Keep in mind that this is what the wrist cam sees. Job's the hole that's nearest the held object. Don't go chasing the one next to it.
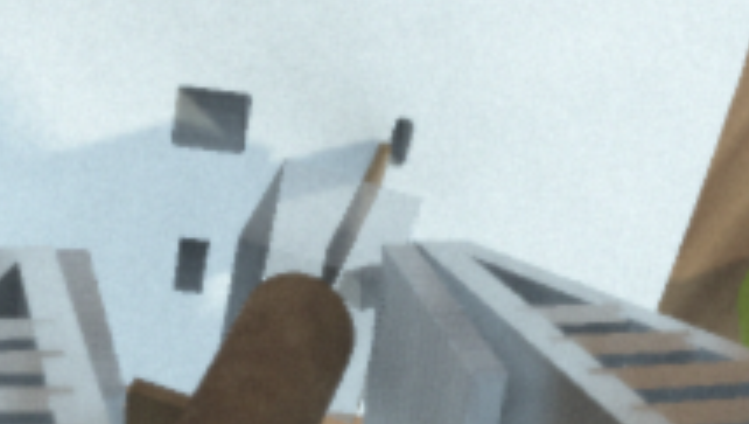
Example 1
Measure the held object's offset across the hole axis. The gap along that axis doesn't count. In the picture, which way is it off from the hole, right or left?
left
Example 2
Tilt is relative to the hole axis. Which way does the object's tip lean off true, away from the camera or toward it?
Away
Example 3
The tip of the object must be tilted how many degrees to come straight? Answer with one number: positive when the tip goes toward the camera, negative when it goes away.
+8°
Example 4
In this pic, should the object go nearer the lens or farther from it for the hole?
Nearer
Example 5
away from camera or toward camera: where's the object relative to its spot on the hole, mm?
away from camera, 1 mm
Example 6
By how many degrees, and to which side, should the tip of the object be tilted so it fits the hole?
15° to the left
